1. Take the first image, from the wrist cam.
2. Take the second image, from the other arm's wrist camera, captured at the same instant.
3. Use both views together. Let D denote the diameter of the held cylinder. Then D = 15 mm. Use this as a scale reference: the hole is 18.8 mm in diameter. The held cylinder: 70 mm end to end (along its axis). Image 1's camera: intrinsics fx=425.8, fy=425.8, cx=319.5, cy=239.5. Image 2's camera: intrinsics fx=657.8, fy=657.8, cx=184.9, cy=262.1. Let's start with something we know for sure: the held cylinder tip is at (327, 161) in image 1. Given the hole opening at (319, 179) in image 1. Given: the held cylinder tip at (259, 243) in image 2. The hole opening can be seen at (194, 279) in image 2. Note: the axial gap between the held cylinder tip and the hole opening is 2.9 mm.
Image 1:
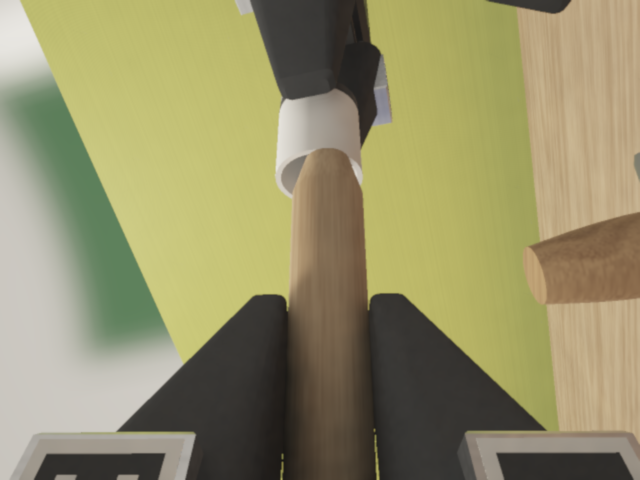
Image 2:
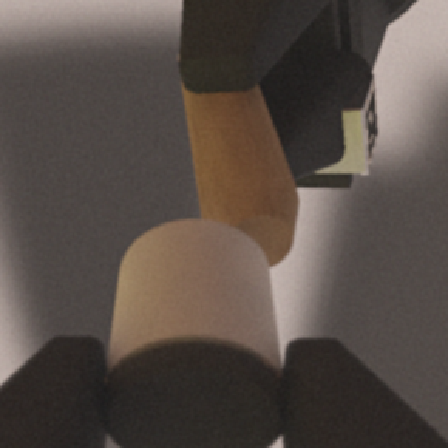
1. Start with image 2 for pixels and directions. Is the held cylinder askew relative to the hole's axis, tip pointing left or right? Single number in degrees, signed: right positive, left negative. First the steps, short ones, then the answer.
Tip at (259, 243)
30 mm back along its center line: (233, 142)
If it were straight, that would be at (247, 138)
The difference has a component of 13.9 px left
At about 5.68 px/mm, that's 13.9 / 5.68 = 2.4 mm
Its back end leans asin(2.4 / 30) = 5° that way, so its tip points right
Answer: 5
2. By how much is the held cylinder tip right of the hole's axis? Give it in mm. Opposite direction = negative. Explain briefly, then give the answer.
Tip at (259, 243), hole at (194, 279)
Gap along the axis ≈ 2.9 mm
Pushed straight in, it lands at (260, 256)
Its miss has a component of 67.0 px right
Scale that way ≈ 7.15 px/mm
Offset = 67.0 / 7.15 = 9.4 mm
Answer: 9.4
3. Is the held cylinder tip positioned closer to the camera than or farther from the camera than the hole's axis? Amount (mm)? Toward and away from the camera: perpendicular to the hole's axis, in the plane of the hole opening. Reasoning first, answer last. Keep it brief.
Image 2: tip at (259, 243), hole at (194, 279)
Image 1: tip at (327, 161), hole at (319, 179)
Let g be the gap along the axis, d the offset away from image 2's camera, and s the offset to the right in image 2
s ≈ 9.4 mm
In image 2 it looks 5.1 mm out along the axis: 0.66 g - 0.75 d + 0.06 s = 5.1
In image 1 it looks -3.9 mm out along the axis: 0.78 g + 0.11 d - 0.62 s = -3.9
Solving: g = 3.0 mm, d = -3.4 mm
Answer: Closer, 3.4 mm
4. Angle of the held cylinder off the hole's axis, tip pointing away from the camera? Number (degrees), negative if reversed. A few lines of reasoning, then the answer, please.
Tip at (259, 243)
30 mm back along its center line: (233, 142)
If it were straight, that would be at (247, 138)
The difference has a component of 3.2 px farther from the camera
At about 5.0 px/mm, that's 3.2 / 5.0 = 0.6 mm
Its back end leans asin(0.6 / 30) = 1° that way, so its tip points closer to the camera
Answer: -1
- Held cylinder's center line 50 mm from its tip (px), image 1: (328, 400)
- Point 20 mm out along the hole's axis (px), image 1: (319, 250)
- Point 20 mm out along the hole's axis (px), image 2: (195, 199)
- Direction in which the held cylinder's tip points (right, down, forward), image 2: [0.06, 0.62, -0.78]
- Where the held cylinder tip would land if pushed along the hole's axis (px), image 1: (327, 151)
